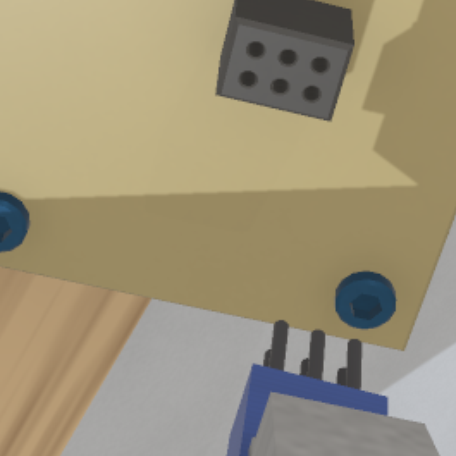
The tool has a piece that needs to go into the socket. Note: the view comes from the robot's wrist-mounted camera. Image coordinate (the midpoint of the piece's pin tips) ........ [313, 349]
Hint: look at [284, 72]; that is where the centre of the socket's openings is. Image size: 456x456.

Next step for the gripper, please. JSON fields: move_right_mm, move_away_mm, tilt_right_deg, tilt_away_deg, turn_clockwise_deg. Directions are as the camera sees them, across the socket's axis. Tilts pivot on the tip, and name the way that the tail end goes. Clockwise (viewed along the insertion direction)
{"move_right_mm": -2.2, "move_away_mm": -10.4, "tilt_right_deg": 3, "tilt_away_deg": 0, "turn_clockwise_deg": -1}
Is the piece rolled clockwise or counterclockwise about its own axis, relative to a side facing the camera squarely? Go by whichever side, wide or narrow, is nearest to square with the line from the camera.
clockwise
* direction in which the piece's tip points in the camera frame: [0.06, -0.51, 0.86]
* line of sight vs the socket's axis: 25°
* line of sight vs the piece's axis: 38°
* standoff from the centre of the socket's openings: 21.3 mm
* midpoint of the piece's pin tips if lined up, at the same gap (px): [280, 217]
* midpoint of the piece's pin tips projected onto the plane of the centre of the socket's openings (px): [310, 189]
